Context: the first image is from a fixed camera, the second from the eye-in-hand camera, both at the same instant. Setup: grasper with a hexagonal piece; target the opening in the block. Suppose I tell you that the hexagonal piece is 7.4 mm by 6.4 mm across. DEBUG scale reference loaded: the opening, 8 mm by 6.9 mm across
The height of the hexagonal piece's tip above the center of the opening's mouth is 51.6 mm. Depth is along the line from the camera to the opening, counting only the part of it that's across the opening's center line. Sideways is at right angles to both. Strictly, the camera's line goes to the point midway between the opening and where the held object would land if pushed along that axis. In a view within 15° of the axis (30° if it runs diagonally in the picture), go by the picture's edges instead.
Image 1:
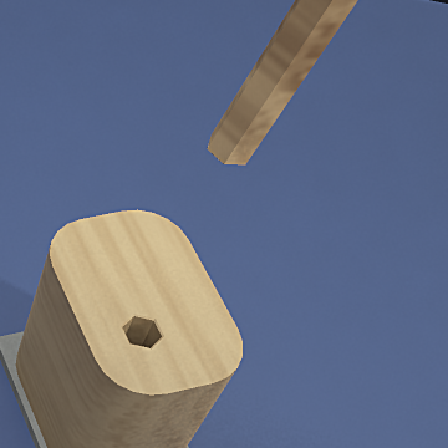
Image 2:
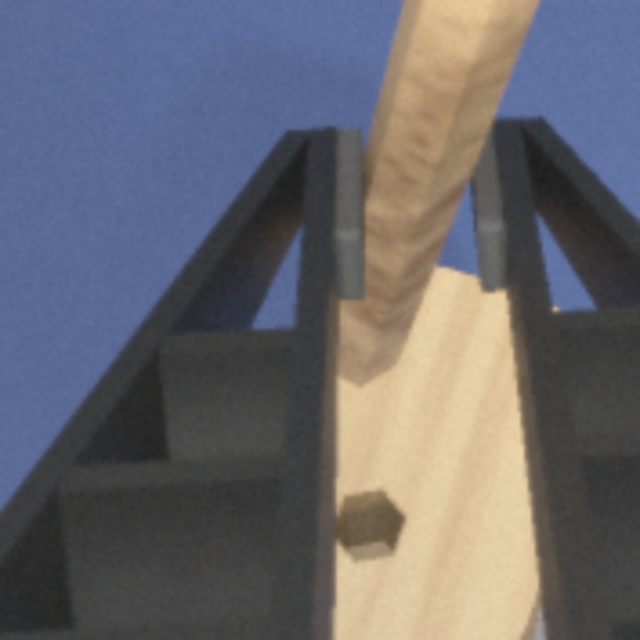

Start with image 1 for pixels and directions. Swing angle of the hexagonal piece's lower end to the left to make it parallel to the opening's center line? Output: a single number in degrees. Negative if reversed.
-6
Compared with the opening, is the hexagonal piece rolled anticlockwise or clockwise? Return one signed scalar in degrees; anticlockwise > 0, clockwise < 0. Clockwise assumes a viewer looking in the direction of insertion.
22
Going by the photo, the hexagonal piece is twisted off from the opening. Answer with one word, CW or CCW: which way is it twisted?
CCW
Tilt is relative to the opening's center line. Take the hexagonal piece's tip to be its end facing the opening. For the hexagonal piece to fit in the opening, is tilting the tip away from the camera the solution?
Yes
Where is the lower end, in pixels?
(227, 150)
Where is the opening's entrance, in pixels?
(142, 331)
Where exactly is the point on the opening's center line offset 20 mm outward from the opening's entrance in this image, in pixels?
(171, 270)
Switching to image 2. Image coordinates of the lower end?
(357, 345)
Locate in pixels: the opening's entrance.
(368, 523)
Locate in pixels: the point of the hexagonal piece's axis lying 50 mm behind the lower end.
(435, 105)
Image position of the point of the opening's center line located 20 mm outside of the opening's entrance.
(364, 464)
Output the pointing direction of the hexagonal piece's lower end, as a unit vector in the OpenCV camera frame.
[-0.16, 0.51, 0.85]
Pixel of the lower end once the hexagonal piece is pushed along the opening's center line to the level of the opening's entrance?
(368, 523)
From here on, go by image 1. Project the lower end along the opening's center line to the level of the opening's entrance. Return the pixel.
(142, 330)
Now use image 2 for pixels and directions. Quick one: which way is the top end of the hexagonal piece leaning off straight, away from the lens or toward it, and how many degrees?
Toward the lens, 4°
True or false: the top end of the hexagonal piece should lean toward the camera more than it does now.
False
